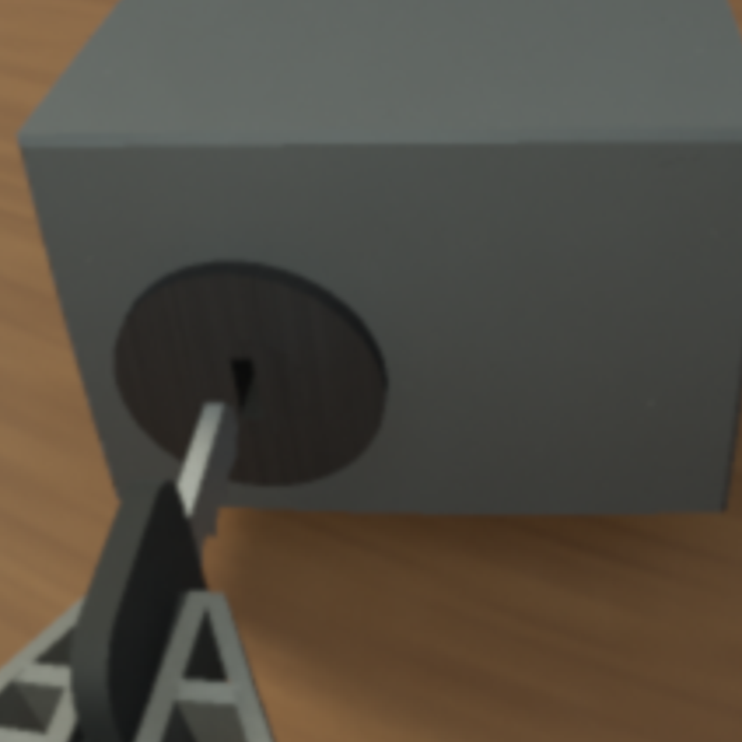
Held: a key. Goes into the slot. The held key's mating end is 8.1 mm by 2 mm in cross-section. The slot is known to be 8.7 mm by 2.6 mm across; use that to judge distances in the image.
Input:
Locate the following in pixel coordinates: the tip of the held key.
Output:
[226, 416]

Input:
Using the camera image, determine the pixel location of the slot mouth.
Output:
[246, 388]

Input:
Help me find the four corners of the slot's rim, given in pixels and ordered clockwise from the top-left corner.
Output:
[229, 358], [252, 358], [263, 418], [241, 417]

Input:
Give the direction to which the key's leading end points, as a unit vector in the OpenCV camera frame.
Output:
[0.01, -0.44, 0.90]

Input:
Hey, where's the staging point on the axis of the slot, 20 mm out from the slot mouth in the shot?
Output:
[208, 520]

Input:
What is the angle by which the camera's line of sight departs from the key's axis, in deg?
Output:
40

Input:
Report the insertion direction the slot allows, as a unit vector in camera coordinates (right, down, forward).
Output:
[0.04, -0.51, 0.86]

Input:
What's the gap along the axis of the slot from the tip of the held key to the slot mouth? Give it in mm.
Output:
4.7 mm

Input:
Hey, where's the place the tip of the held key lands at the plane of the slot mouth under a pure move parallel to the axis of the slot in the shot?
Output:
[235, 388]

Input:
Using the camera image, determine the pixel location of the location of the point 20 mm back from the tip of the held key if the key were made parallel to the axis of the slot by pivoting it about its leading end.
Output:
[185, 555]

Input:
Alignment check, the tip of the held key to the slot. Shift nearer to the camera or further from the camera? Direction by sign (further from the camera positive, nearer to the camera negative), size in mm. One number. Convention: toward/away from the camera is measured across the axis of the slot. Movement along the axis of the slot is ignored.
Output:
-0.5

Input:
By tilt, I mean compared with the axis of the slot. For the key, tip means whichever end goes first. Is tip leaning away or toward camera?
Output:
away
